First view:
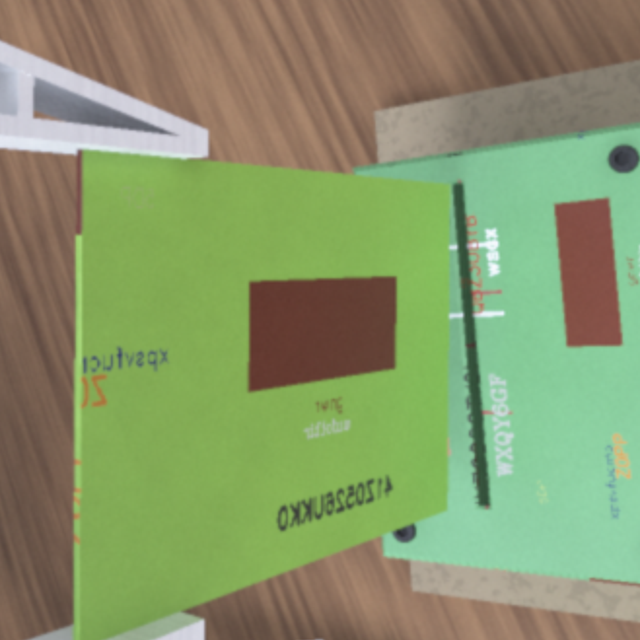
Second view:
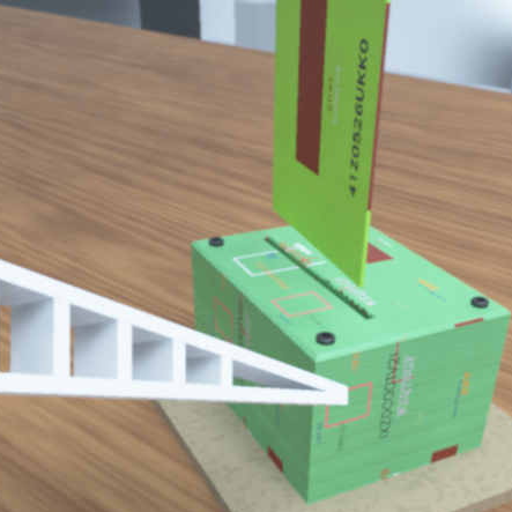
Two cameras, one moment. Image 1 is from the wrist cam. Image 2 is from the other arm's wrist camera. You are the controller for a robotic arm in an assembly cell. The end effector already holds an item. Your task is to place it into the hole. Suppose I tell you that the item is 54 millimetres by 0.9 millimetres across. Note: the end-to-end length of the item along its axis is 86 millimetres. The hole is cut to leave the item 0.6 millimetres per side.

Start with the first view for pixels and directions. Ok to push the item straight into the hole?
No. Turn the item 5° counterclockwise, as seen from its rear end. Then slide it straight in.
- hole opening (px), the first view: (469, 343)
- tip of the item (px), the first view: (446, 346)
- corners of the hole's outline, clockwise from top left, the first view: (450, 185), (461, 184), (488, 504), (477, 503)
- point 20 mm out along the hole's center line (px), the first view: (412, 351)
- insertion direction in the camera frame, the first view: [0.68, 0.01, 0.73]
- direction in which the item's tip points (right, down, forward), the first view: [0.68, 0.01, 0.73]
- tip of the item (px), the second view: (313, 244)
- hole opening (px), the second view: (312, 272)
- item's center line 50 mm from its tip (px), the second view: (324, 19)
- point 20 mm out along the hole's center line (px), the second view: (316, 195)
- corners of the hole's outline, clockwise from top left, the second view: (262, 237), (269, 236), (373, 316), (365, 318)
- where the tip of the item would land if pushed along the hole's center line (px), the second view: (311, 273)
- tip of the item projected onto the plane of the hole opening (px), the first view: (467, 343)
